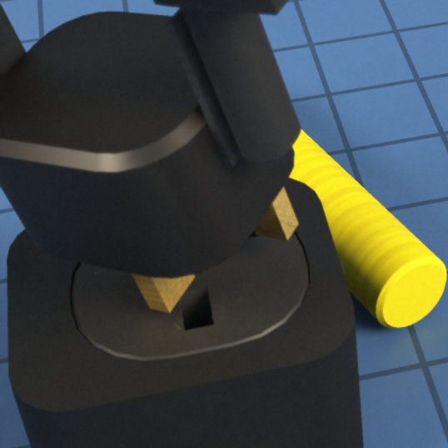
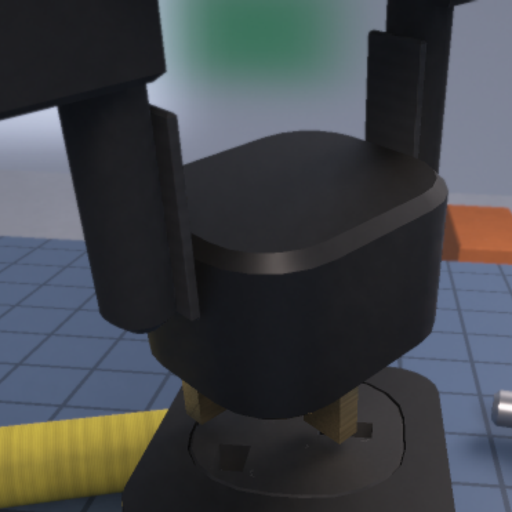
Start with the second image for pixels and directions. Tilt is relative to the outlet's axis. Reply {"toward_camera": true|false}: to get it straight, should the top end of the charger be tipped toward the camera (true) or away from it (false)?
{"toward_camera": false}

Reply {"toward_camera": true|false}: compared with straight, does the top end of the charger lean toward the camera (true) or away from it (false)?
{"toward_camera": true}

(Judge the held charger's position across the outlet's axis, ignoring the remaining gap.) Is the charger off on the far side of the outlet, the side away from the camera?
Yes

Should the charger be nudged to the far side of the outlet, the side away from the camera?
No

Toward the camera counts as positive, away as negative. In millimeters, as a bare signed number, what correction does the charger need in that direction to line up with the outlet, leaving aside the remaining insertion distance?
2

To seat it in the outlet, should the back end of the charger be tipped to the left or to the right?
right

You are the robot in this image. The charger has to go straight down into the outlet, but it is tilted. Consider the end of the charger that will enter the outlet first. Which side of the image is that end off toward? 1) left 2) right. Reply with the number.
2

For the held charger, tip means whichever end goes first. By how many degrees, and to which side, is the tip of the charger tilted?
2° to the right

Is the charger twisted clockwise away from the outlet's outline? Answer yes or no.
Yes

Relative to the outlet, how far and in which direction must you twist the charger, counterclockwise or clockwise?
Twist it 39° counterclockwise.

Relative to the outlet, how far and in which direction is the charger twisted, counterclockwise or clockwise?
It's twisted 39° clockwise.
